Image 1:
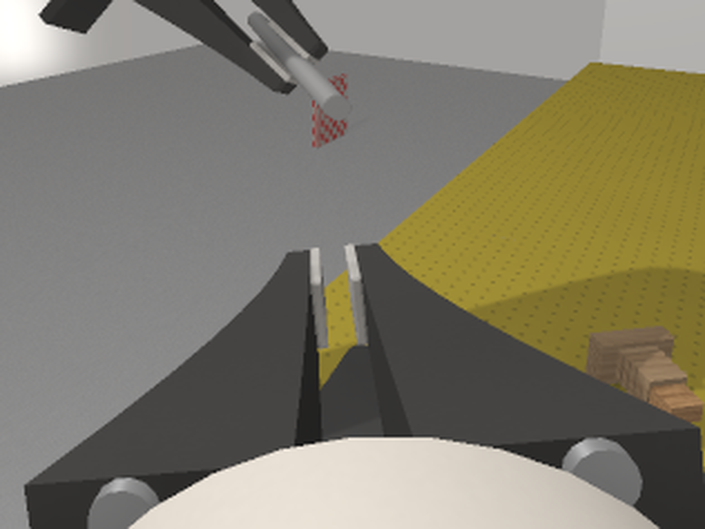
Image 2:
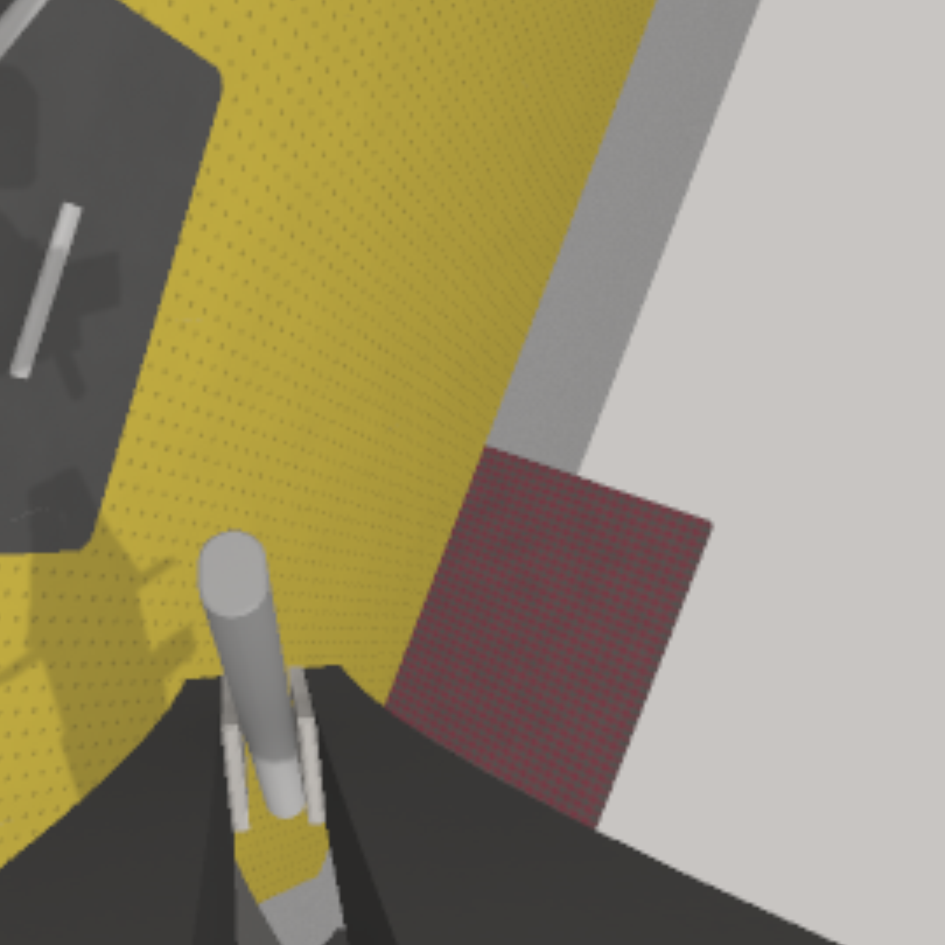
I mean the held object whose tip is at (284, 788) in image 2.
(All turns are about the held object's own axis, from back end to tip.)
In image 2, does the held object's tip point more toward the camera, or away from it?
away
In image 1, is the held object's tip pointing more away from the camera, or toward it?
toward
